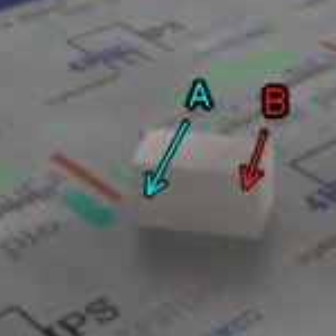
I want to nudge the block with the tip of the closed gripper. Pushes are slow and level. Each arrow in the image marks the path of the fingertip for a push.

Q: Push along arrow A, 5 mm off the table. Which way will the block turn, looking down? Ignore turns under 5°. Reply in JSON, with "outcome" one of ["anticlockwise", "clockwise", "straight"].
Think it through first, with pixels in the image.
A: The push goes from [186, 122] to [148, 194].
In the image, it goes mostly down.
The center of mass is at [204, 182]. Projected to the push's height, it's at [205, 203].
The push's line passes left of the center of mass.
Pushing down, left of the center of mass, turns it counterclockwise.
Answer: {"outcome": "anticlockwise"}
